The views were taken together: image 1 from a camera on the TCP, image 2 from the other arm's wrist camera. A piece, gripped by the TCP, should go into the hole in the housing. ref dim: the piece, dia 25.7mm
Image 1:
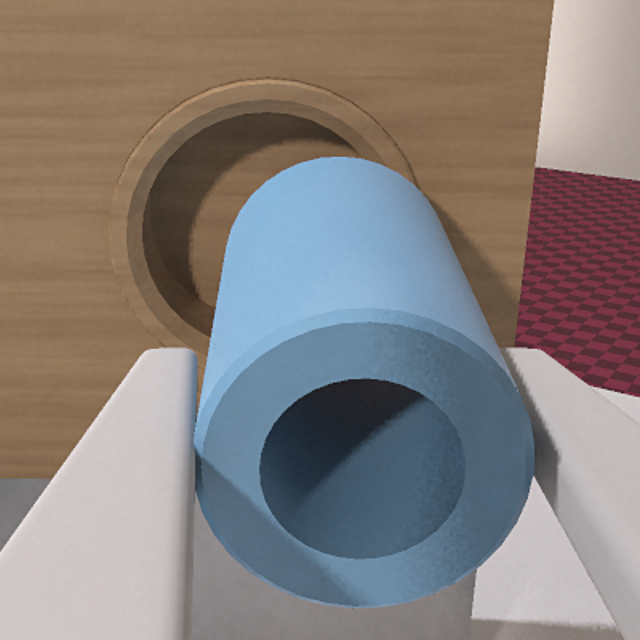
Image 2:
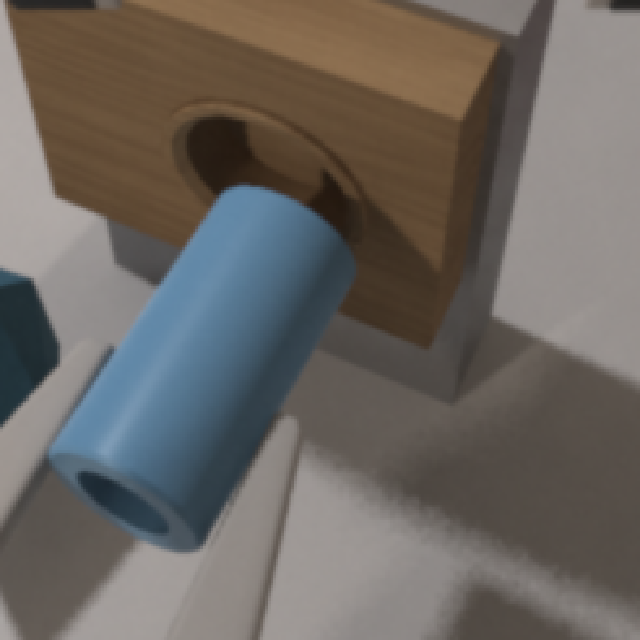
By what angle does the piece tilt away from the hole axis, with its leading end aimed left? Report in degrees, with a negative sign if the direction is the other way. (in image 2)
-2
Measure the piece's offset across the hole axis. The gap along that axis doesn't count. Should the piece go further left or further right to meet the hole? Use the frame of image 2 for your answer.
left
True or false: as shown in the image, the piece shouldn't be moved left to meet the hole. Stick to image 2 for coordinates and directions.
False
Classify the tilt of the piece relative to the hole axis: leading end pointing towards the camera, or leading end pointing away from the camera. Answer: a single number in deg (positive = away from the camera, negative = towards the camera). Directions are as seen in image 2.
-1
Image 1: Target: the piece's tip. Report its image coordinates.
[335, 266]
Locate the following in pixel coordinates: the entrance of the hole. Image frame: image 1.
[264, 240]
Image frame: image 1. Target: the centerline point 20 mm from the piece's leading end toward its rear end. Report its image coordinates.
[343, 330]
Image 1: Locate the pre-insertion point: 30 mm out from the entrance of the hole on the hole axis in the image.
[270, 330]
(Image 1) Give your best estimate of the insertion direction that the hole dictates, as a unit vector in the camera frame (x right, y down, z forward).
[0.03, -0.38, 0.92]
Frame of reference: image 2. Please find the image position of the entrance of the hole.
[260, 186]
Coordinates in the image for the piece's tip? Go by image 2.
[285, 240]
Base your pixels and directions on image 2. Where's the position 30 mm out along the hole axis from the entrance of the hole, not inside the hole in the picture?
[172, 333]
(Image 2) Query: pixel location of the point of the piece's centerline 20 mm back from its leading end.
[224, 339]
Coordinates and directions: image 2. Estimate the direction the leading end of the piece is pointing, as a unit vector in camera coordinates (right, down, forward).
[0.45, -0.68, 0.58]
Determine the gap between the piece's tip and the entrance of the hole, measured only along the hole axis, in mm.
7
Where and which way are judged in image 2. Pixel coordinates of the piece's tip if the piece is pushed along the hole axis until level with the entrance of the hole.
[304, 206]
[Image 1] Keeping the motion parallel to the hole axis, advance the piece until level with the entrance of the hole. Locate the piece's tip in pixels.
[330, 248]
